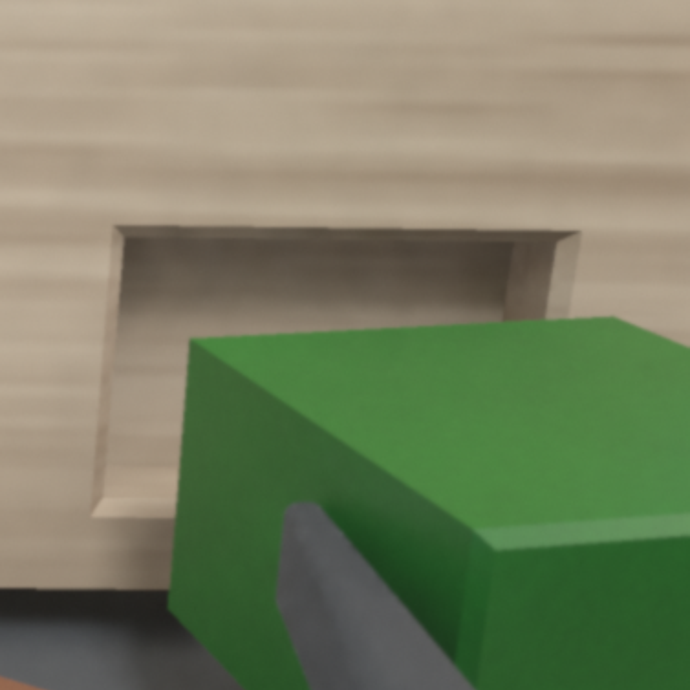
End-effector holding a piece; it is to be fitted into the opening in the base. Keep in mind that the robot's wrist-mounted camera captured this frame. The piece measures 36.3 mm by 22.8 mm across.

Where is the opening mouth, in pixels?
(329, 377)

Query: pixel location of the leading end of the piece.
(383, 458)

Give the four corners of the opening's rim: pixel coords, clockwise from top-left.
(127, 240), (564, 245), (522, 508), (106, 503)

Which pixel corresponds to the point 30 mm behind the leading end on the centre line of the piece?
(626, 618)

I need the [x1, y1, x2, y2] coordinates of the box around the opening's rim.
[106, 240, 564, 508]

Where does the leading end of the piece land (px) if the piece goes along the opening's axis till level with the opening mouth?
(327, 402)

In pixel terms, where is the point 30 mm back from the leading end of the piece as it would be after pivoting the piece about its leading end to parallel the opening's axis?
(549, 622)

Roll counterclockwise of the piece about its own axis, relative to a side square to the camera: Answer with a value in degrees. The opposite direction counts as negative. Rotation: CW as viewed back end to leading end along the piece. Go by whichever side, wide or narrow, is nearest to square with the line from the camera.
33.6

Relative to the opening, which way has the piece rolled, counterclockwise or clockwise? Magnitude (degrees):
counterclockwise, 0.7°

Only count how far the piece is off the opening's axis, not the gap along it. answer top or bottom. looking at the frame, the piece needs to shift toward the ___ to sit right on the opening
top

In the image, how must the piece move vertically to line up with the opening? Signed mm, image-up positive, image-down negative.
+2 mm

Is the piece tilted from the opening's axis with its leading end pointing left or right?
left

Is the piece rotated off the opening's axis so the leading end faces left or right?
left
